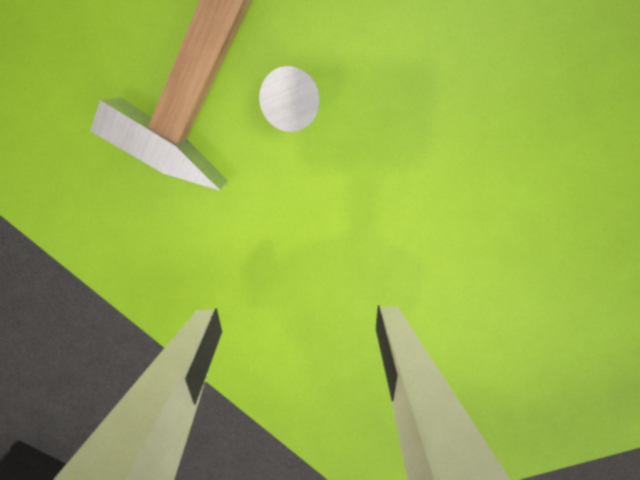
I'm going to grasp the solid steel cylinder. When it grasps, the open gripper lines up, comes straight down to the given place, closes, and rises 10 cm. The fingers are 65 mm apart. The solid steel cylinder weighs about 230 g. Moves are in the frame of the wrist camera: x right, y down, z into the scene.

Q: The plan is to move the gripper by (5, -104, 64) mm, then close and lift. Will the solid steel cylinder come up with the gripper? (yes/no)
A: no

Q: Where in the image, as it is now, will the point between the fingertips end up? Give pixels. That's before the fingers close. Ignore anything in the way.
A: (314, 126)

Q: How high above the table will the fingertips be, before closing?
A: 21 mm
